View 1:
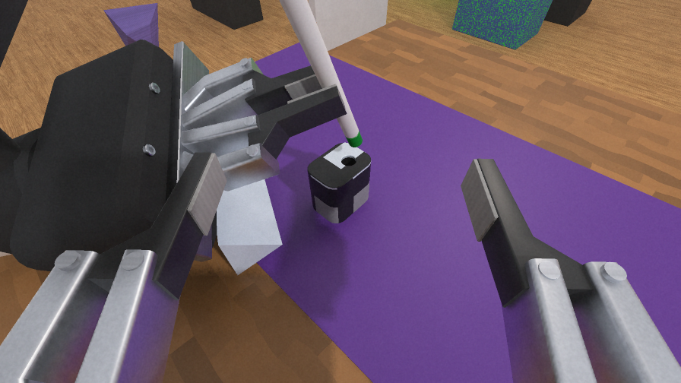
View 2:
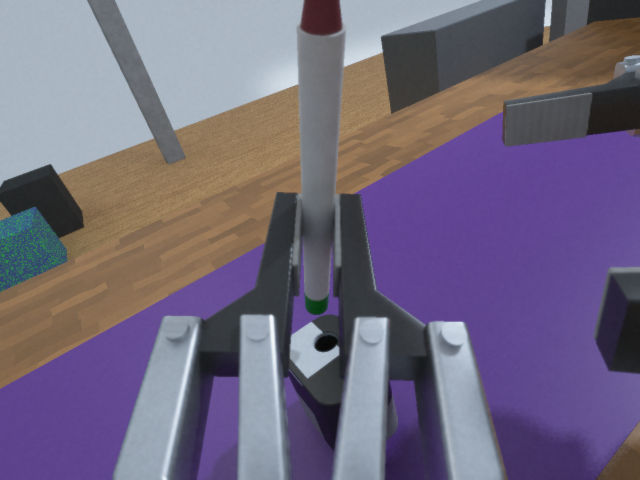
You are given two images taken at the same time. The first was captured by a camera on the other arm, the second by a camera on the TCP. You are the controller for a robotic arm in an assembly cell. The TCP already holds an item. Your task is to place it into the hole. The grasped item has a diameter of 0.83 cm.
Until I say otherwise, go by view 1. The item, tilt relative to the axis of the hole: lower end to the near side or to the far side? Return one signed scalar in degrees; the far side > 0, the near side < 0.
18
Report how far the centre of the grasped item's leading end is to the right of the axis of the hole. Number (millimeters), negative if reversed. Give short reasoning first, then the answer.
Lower end at (355, 142), hole at (348, 160)
Gap along the axis ≈ 13.7 mm
Pushed straight in, it lands at (355, 159)
Its miss has a component of 7.0 px right
Scale that way ≈ 1.61 px/mm
Offset = 7.0 / 1.61 = 4.3 mm
Answer: 4.3
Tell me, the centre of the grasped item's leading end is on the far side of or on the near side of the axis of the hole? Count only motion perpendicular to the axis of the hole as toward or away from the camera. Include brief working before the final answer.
View 1: lower end at (355, 142), hole at (348, 160)
View 2: lower end at (316, 306), hole at (325, 341)
Let g be the gap along the axis, d the offset away from view 1's camera, and s the offset to the right in view 1
s ≈ 4.3 mm
In view 1 it looks 10.6 mm out along the axis: 0.73 g + 0.69 d - 0.01 s = 10.6
In view 2 it looks 1.0 mm across the axis (right is positive): -0.89 d + 0.46 s = 1.0
Solving: g = 13.5 mm, d = 1.1 mm
Answer: far side
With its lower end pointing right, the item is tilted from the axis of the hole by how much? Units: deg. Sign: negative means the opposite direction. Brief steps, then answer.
Lower end at (355, 142)
50 mm back along its center line: (330, 83)
If it were straight, that would be at (357, 58)
The difference has a component of 26.9 px left
At about 2.22 px/mm, that's 26.9 / 2.22 = 12.1 mm
Its rear end leans asin(12.1 / 50) = 14° that way, so its lower end points right
Answer: 14
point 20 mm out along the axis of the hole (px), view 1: (348, 134)
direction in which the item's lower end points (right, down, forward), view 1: [0.26, 0.37, 0.89]
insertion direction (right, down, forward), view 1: [0.01, 0.65, 0.76]
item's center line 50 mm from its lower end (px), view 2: (318, 208)
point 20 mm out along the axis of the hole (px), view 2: (312, 301)
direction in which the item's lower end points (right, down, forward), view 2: [-0.02, 0.63, 0.77]
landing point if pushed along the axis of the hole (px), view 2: (325, 332)
